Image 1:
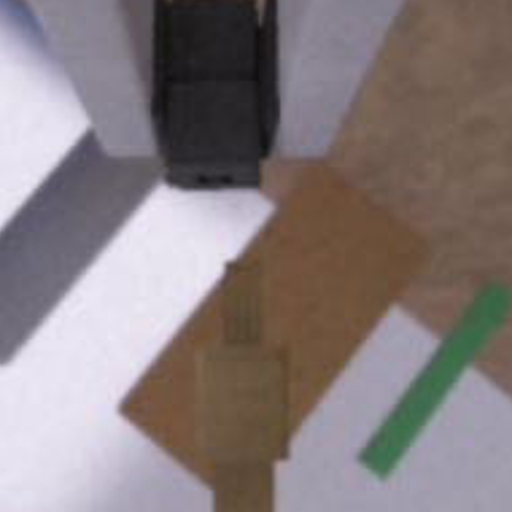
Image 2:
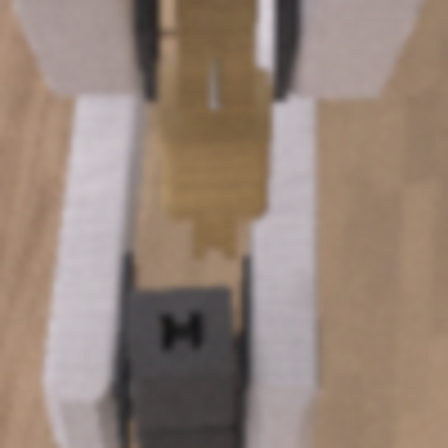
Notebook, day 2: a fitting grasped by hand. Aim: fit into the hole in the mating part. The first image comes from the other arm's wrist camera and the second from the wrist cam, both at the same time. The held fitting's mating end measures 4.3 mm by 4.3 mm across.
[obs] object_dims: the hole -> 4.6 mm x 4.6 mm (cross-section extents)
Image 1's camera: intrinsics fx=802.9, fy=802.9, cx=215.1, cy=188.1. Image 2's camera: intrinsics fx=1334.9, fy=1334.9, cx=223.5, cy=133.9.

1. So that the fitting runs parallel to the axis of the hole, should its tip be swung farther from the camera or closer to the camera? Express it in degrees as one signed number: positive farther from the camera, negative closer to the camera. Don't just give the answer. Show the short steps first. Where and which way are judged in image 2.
Tip at [214, 242]
30 mm back along its center line: [217, 37]
If it were straight, that would be at [217, 37]
The difference has a component of 0.0 px closer to the camera
At about 8.8 px/mm, that's 0.0 / 8.8 = 0.0 mm
Its back end leans asin(0.0 / 30) = 0° that way
Final answer: 0
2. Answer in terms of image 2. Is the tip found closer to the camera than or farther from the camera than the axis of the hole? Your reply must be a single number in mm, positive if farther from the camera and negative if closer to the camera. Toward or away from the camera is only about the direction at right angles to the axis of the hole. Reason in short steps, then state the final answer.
Image 2: tip at [214, 242], hole at [182, 330]
Image 1: tip at [242, 263], hole at [215, 179]
Let g be the gap along the axis, d the offset away from image 2's camera, and s the offset to the right in image 2
s ≈ 3.4 mm
In image 2 it looks 8.7 mm out along the axis: 0.51 g + 0.86 d - 0.02 s = 8.7
In image 1 it looks 9.8 mm out along the axis: 0.96 g - 0.27 d - 0.01 s = 9.8
Solving: g = 11.2 mm, d = 3.5 mm
Final answer: 3.5
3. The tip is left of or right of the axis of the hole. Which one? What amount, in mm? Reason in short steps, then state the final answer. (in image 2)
Tip at [214, 242], hole at [182, 330]
Gap along the axis ≈ 11.2 mm
Pushed straight in, it lands at [214, 301]
Its miss has a component of 32.3 px right
Scale that way ≈ 9.42 px/mm
Offset = 32.3 / 9.42 = 3.4 mm
Final answer: 3.4 mm right
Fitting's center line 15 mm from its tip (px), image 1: [243, 394]
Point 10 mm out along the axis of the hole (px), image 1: [214, 258]
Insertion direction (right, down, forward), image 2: [-0.01, 0.63, 0.78]
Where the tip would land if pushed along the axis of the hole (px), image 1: [242, 171]
